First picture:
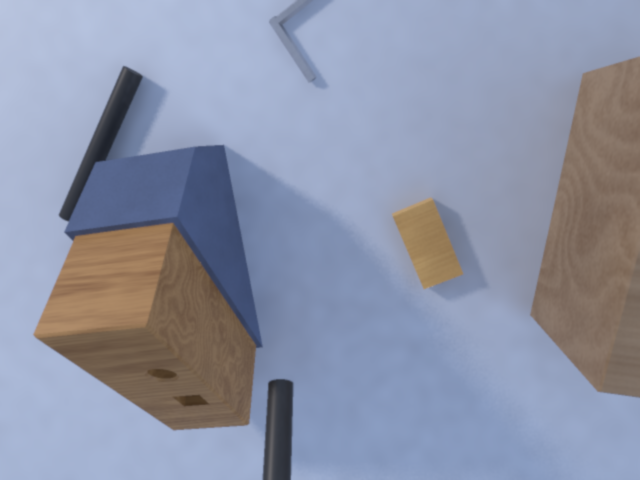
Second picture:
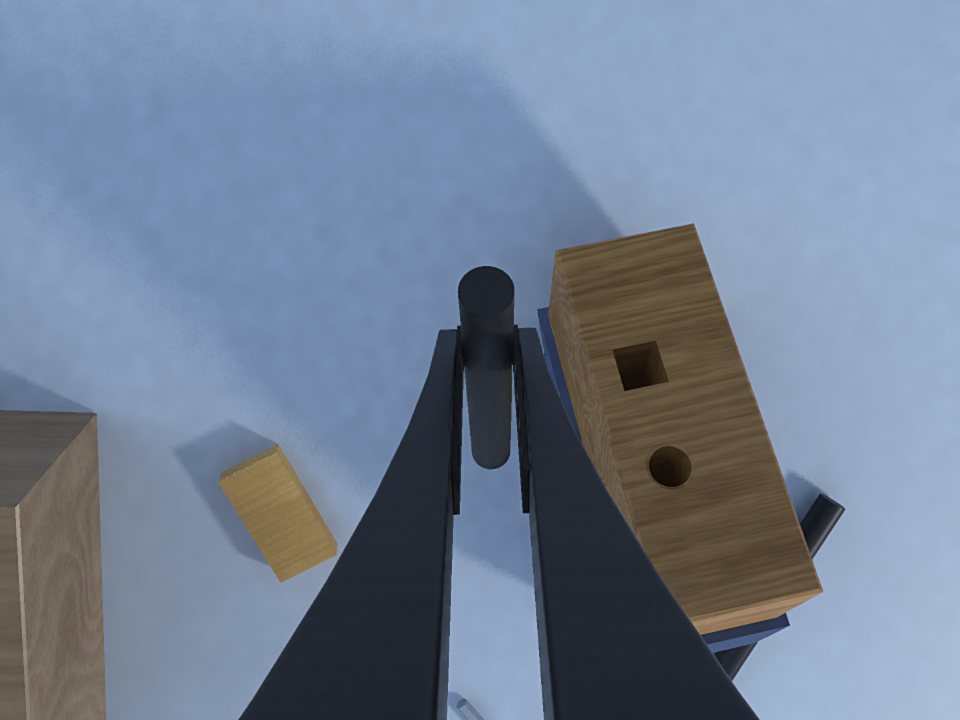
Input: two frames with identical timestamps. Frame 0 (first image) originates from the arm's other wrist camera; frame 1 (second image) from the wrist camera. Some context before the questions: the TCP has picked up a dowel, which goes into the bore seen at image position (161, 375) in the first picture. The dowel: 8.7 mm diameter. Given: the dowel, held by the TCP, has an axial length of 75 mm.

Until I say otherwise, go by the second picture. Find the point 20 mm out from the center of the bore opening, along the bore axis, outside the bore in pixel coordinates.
(687, 436)
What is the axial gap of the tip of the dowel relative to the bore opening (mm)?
1
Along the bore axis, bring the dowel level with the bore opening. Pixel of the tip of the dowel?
(491, 452)
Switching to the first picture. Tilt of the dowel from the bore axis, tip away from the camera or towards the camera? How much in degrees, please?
1° towards
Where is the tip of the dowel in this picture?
(280, 383)
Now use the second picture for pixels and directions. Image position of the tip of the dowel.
(491, 450)
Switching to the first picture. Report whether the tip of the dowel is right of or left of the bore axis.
Right
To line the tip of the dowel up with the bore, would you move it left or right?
Left
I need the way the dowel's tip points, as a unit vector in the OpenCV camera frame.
[-0.01, -0.79, 0.61]
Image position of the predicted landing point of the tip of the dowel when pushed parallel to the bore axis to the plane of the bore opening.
(281, 379)
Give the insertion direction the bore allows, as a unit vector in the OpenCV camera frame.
[-0.01, -0.78, 0.63]
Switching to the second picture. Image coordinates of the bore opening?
(670, 465)
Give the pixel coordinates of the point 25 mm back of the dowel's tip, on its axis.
(489, 410)
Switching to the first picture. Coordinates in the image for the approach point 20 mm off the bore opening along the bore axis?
(147, 438)
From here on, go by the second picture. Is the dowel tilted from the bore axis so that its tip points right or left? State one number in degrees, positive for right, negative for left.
1
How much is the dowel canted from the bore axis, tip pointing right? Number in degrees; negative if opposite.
1
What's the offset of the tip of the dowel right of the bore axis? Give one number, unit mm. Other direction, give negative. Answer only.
-39
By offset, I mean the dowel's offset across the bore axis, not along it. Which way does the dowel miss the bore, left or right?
left
